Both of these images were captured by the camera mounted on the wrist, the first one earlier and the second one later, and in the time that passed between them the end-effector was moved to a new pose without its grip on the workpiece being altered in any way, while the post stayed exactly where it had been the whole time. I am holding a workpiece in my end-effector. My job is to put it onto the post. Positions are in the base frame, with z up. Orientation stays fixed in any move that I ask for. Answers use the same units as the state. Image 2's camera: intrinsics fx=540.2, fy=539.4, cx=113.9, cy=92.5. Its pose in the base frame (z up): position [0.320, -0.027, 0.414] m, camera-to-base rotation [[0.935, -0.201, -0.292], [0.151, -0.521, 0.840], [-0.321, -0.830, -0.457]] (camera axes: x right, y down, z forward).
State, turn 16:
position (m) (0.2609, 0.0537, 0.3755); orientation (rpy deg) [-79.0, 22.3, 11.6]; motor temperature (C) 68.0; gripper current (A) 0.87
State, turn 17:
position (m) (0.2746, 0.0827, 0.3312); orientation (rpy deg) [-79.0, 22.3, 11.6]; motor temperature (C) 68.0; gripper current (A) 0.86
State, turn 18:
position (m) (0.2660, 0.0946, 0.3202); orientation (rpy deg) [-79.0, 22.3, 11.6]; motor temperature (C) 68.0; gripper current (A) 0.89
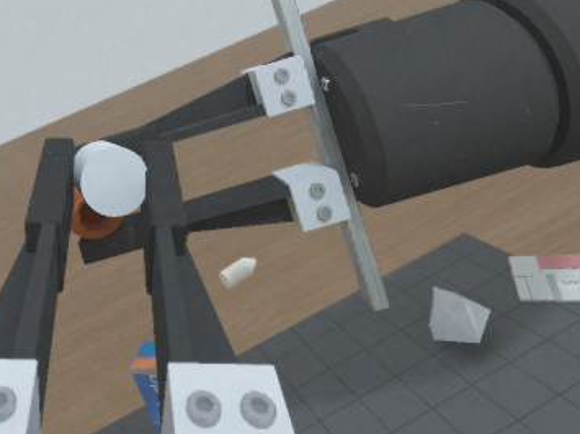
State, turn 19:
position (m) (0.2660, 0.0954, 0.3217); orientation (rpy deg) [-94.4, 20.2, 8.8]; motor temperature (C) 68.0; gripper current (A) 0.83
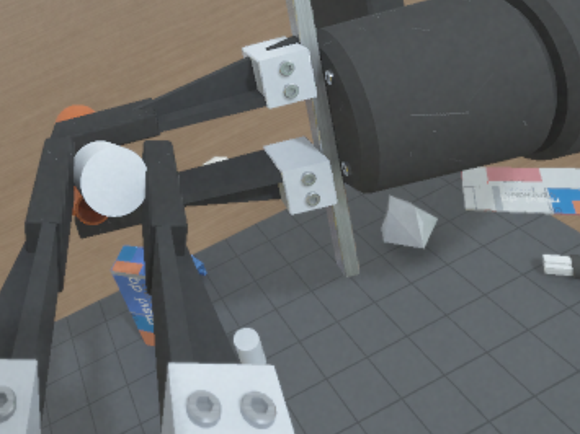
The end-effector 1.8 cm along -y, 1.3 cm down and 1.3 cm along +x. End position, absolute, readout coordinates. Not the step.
(0.2790, 0.0774, 0.3087)
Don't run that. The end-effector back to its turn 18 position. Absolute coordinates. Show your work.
Now at (0.2660, 0.0954, 0.3217)
Move by (0.0000, -0.0008, -0.0015)
x: 0.2660 + 0.0000 = 0.2660
y: 0.0954 - 0.0008 = 0.0946
z: 0.3217 - 0.0015 = 0.3202
Answer: (0.2660, 0.0946, 0.3202)
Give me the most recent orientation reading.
[-94.4, 20.2, 8.8]
